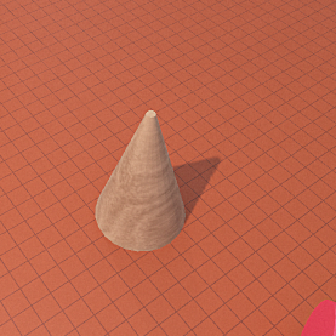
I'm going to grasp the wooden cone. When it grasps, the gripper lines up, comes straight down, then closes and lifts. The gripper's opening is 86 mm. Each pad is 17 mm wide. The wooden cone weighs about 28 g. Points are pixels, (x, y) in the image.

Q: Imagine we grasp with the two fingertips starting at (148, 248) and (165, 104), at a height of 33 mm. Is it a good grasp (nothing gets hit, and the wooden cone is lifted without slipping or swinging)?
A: Yes.
